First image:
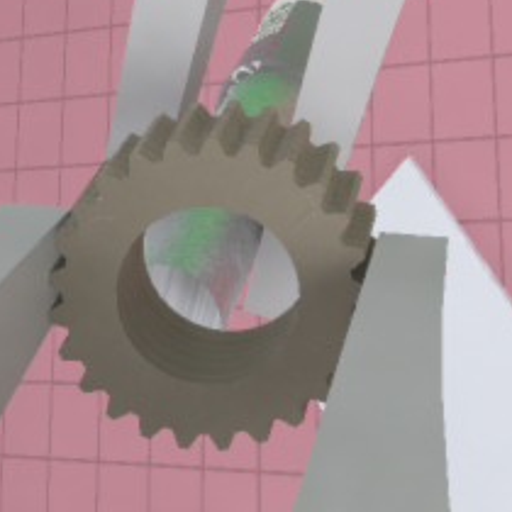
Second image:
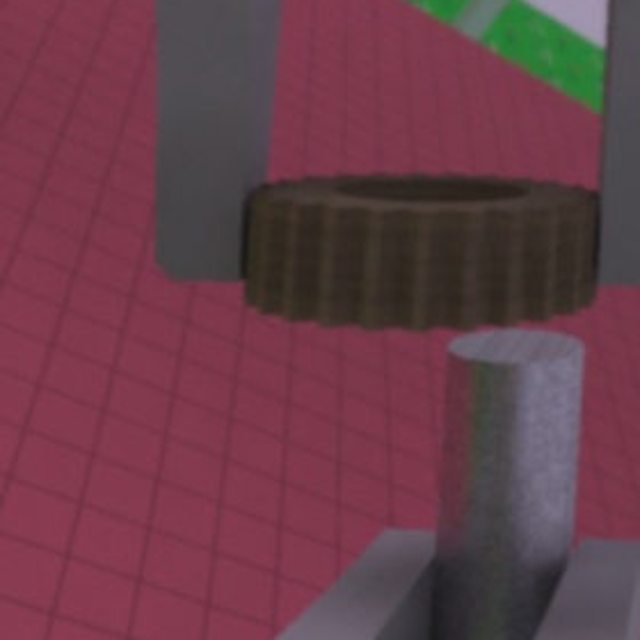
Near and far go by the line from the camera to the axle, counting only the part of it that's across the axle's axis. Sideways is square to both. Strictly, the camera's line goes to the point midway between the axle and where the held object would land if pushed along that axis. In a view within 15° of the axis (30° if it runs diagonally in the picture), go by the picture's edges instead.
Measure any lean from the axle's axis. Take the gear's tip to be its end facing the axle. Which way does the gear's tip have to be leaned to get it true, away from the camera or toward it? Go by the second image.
Away
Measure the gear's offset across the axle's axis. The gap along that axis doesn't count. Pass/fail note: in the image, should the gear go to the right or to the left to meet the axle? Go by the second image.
To the right
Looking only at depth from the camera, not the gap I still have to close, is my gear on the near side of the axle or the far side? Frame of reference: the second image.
It's on the near side.
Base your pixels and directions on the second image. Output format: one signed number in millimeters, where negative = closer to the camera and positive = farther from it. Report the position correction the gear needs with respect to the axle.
12.4
